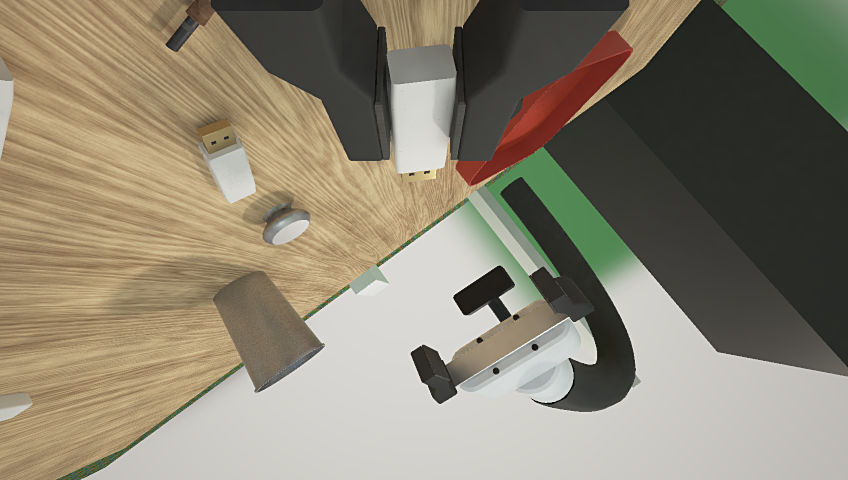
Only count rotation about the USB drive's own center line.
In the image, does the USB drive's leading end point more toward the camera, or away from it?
Away
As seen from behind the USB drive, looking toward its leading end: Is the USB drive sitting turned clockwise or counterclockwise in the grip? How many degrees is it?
9.2 deg counterclockwise
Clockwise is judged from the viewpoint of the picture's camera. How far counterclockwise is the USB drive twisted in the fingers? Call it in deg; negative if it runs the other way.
9.2
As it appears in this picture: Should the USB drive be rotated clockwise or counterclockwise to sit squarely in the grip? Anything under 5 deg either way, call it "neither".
Clockwise
